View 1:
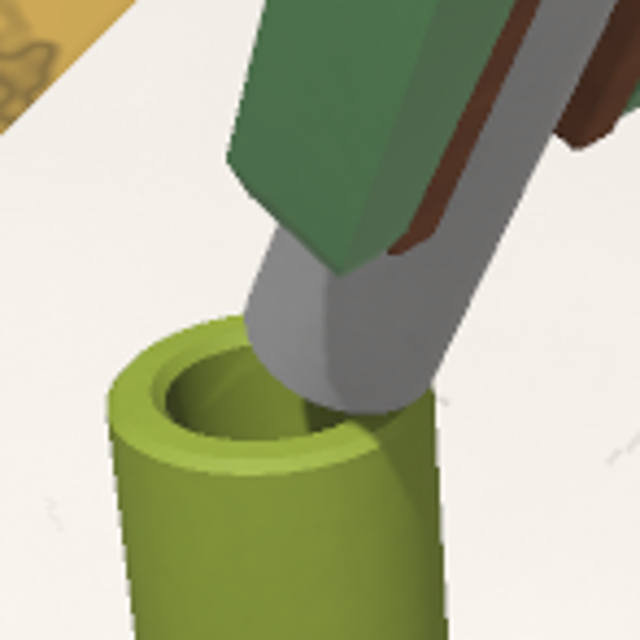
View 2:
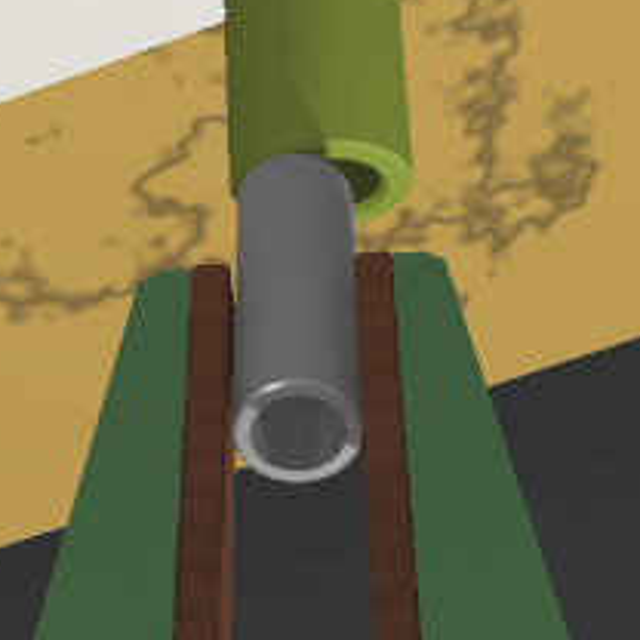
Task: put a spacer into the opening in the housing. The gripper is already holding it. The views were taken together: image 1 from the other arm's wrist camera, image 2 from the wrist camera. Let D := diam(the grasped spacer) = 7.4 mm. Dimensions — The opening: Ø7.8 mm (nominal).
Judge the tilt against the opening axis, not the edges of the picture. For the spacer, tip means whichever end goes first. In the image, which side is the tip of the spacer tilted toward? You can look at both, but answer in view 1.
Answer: Left
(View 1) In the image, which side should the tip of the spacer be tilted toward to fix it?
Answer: Right
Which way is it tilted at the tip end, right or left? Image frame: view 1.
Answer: left
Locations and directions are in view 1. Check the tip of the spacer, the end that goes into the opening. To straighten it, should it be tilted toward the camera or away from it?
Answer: Toward the camera
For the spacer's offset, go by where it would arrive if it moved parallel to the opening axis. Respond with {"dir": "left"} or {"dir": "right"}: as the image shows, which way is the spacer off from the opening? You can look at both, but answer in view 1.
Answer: {"dir": "right"}
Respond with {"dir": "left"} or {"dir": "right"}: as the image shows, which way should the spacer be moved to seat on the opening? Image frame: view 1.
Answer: {"dir": "left"}
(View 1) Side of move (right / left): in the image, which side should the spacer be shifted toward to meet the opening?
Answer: Left
